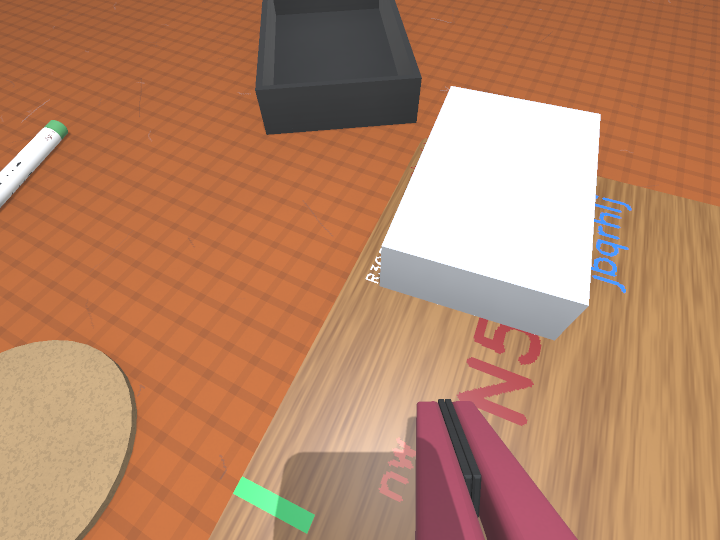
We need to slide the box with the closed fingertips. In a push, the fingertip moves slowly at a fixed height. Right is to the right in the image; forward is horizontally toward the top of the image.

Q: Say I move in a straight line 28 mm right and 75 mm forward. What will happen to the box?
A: It slides along with almost no turn.
